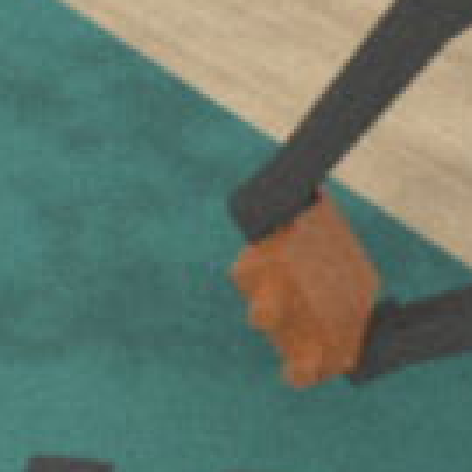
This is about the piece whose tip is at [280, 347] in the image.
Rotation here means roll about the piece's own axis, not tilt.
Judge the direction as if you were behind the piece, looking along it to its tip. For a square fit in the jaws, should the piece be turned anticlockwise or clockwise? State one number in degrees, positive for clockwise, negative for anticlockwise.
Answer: 4

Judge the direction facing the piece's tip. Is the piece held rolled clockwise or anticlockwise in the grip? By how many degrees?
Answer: Clockwise, 4°

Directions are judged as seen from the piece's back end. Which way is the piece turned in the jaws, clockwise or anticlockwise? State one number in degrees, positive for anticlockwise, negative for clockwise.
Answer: 4
